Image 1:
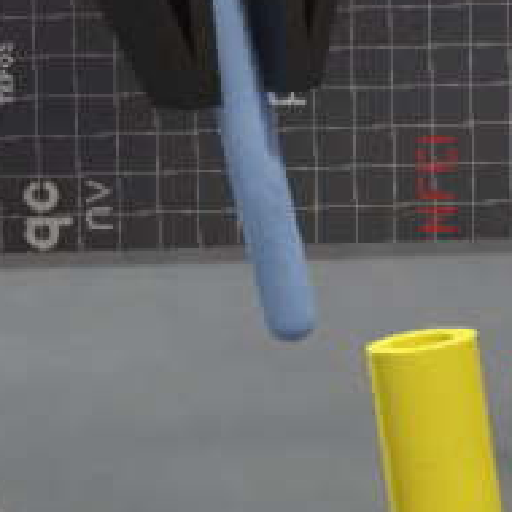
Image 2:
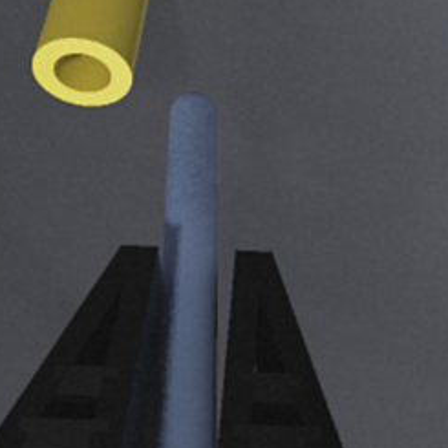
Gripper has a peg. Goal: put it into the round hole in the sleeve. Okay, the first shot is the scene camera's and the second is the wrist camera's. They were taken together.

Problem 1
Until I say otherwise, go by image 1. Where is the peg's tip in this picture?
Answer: (296, 340)
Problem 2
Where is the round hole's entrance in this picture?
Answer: (421, 340)
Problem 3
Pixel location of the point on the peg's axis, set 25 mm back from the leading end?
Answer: (229, 55)
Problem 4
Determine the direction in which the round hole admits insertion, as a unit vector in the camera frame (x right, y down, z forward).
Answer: [0.16, 0.97, 0.16]
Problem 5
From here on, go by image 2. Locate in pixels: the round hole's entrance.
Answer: (82, 73)
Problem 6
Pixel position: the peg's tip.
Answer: (194, 98)
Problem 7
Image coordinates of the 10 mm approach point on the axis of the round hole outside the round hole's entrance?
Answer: (62, 153)
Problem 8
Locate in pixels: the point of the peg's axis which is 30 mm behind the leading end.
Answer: (185, 397)
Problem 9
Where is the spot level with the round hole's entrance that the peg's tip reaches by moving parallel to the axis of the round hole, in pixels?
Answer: (197, 80)
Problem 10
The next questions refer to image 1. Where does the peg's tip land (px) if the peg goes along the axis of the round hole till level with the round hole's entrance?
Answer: (300, 366)
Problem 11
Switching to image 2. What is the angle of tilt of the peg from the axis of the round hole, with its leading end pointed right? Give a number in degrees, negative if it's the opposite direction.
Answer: -4
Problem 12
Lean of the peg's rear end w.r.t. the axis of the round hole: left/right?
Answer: right
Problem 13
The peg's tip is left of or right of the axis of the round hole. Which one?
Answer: right
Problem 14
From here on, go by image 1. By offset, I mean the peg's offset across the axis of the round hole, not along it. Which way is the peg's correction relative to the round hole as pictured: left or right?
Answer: Right
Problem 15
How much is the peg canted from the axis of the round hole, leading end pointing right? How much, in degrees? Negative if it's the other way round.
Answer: 4
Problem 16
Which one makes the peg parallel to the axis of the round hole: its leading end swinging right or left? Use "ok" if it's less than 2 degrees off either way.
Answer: left
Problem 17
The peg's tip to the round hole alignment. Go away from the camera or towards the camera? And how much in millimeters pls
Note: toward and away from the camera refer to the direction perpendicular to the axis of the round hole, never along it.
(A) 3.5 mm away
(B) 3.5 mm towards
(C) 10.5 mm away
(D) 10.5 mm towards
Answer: A
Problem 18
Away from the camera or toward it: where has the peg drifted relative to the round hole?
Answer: Toward it
